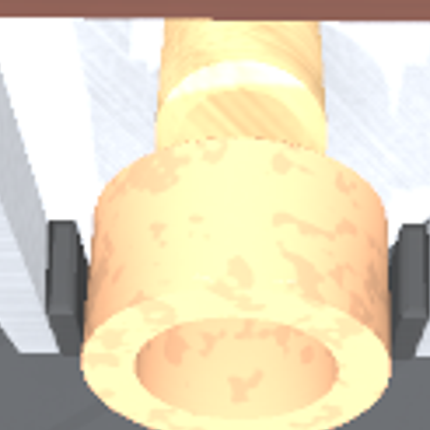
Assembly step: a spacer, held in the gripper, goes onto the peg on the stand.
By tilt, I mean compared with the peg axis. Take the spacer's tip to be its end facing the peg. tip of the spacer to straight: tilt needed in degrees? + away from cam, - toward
+24°
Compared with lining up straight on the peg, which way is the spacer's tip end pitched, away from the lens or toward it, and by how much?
Toward the lens, 24°
